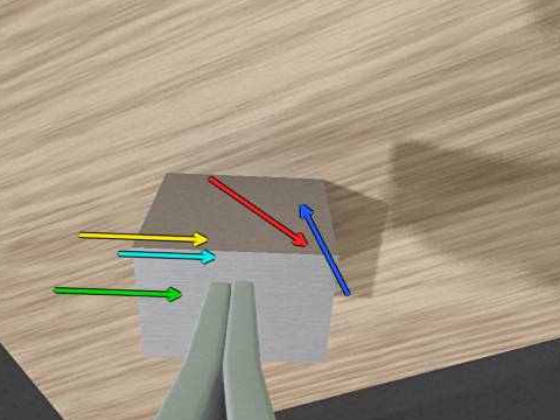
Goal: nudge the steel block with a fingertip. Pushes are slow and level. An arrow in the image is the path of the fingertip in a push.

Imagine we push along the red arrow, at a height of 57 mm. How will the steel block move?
It slides, and turns clockwise by about 20° (seen from above).
